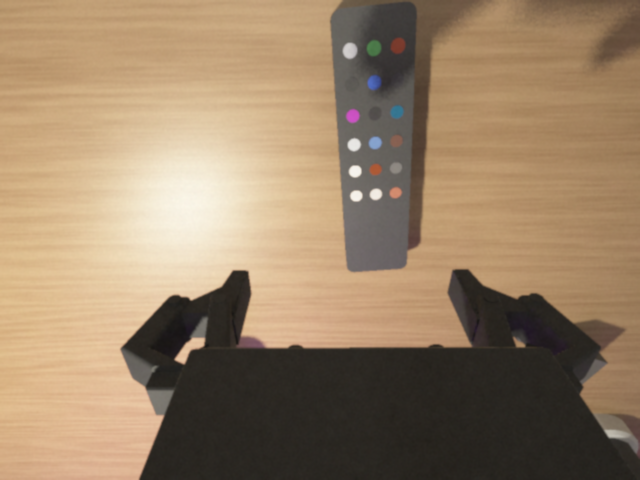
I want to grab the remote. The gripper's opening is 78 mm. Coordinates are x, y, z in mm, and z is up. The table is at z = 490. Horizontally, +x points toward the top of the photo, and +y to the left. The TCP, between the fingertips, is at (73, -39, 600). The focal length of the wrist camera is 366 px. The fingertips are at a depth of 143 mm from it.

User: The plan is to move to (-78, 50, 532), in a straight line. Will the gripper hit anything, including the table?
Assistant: No.

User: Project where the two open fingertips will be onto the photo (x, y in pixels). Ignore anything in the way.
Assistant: (168, 382) and (269, 382)

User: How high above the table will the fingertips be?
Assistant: 42 mm

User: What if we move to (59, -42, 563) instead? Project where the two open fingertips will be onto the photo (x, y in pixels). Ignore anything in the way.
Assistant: (271, 258) and (428, 257)

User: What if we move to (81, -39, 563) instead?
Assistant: (261, 221) and (429, 220)

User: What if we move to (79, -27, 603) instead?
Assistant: (213, 275) and (420, 274)

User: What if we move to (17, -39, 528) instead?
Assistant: (277, 282) and (400, 281)
